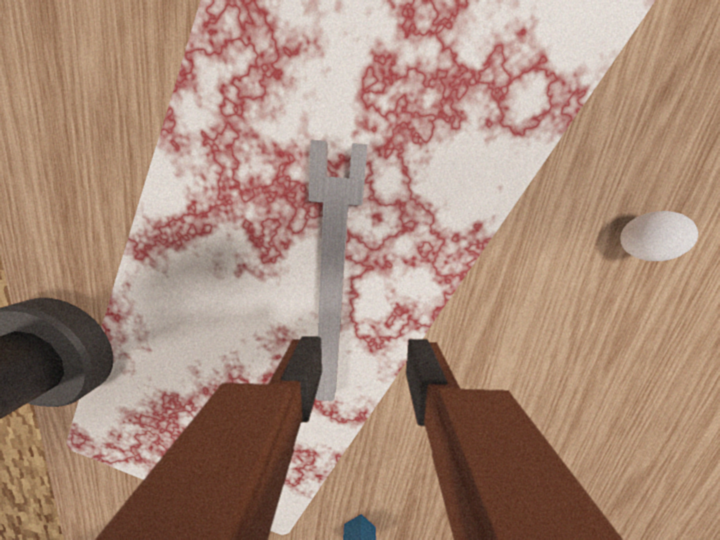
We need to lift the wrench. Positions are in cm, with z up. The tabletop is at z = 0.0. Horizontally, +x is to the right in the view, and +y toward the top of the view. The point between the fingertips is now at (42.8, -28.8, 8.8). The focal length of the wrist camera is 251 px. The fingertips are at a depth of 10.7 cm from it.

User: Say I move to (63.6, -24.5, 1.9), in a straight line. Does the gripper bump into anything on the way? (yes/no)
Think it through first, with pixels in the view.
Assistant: Path of the gripper's tip: (364, 356) to (694, 236)
Height above the table: 8.8 cm to 1.9 cm
After 18.3 cm, a finger hits the ball at (688, 238).
Answer: yes

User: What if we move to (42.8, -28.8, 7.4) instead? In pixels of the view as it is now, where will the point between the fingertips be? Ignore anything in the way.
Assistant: (364, 338)

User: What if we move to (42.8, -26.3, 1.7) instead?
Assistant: (365, 262)

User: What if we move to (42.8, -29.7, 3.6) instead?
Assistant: (364, 319)

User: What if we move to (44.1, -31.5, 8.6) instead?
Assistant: (391, 405)

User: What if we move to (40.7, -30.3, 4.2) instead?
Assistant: (330, 333)

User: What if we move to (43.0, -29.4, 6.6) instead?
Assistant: (367, 341)

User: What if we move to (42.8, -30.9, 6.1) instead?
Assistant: (364, 360)

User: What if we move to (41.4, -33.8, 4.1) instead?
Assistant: (344, 379)
